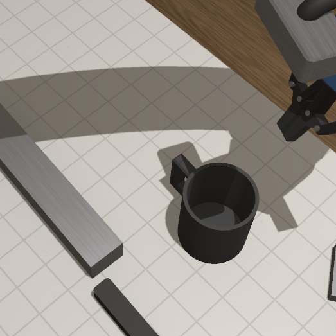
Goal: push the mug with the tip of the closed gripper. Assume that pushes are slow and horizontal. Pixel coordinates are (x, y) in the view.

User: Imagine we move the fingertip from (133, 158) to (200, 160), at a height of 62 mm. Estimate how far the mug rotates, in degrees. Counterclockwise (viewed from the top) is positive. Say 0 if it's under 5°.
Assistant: -33
